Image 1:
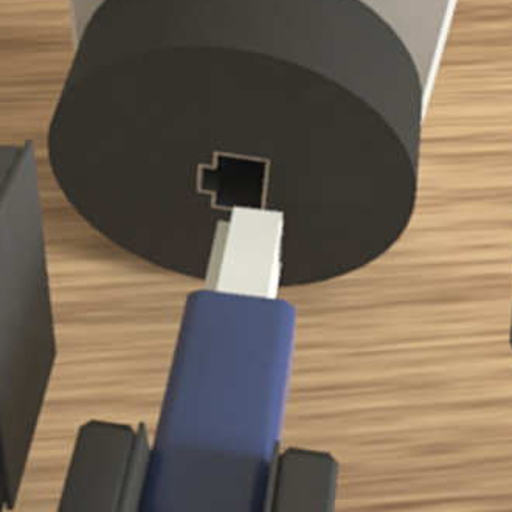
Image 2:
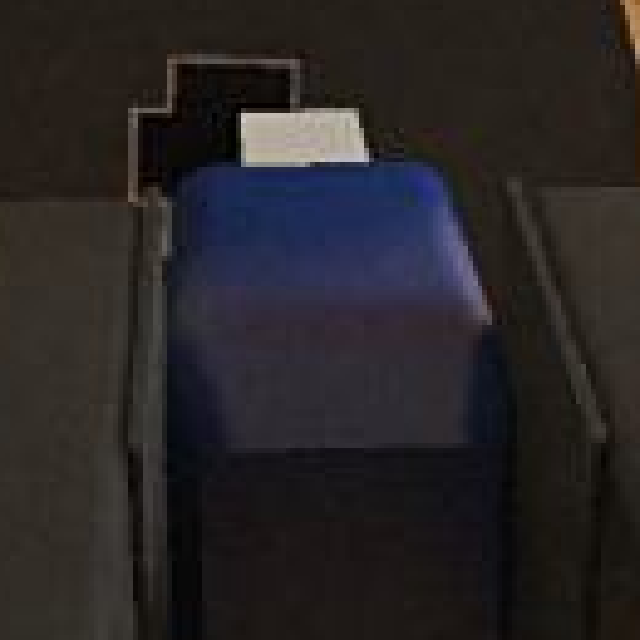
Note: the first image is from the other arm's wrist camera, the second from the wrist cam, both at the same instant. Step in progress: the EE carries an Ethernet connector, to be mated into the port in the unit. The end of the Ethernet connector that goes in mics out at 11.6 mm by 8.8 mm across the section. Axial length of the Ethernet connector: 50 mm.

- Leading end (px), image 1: (257, 235)
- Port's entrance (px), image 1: (239, 184)
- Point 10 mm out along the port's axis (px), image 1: (228, 239)
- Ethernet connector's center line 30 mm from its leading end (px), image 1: (222, 424)
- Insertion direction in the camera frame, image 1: [0.15, -0.78, 0.61]
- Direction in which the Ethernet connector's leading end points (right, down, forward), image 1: [0.15, -0.74, 0.65]
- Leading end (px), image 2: (299, 207)
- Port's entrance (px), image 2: (230, 159)
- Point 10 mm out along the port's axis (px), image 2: (231, 215)
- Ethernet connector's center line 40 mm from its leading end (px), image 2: (336, 481)
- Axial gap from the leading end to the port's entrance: 8.7 mm
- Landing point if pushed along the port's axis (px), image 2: (294, 159)
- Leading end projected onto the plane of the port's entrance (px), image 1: (266, 187)
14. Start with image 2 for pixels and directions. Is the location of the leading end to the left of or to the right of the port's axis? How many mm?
Right, 4.0 mm
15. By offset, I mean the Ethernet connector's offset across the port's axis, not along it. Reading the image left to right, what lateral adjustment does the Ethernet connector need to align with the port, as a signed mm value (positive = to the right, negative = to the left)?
-4.0 mm
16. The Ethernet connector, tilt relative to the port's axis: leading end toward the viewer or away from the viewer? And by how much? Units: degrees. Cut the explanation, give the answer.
Away, 3°
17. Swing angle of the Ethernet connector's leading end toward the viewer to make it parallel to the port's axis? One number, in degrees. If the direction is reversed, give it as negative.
3
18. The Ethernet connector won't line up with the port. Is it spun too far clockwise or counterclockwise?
It's spun 3° too far counterclockwise.
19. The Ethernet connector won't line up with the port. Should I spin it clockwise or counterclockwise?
Spin it 3° clockwise.
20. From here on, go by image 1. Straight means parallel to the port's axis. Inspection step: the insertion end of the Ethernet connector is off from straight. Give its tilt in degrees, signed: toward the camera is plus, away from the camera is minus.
-3°
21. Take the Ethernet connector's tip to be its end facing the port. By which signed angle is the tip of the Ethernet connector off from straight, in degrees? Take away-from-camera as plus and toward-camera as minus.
+3°
